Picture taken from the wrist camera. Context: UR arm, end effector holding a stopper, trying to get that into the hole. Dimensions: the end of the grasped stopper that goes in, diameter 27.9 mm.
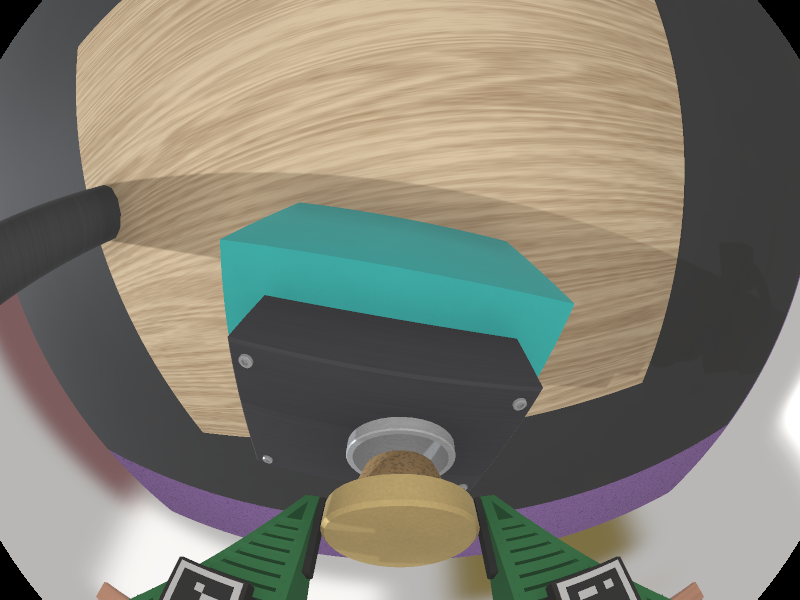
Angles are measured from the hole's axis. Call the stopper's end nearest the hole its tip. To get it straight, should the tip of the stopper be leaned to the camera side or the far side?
Lean it 10° to the camera side.

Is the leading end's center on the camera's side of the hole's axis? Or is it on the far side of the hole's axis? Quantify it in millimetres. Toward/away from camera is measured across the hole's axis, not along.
2.4 mm to the far side

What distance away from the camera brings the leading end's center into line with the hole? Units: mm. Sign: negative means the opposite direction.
-2.4

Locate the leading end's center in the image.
[399, 473]

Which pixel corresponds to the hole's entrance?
[400, 461]

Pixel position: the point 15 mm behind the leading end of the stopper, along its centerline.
[399, 514]

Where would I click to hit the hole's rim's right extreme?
[448, 461]

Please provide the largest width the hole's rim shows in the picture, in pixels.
96

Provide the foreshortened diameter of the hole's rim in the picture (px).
48

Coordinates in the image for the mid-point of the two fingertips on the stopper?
[400, 505]

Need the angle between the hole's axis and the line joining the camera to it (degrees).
58

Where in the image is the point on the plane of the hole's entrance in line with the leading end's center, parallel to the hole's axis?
[400, 465]
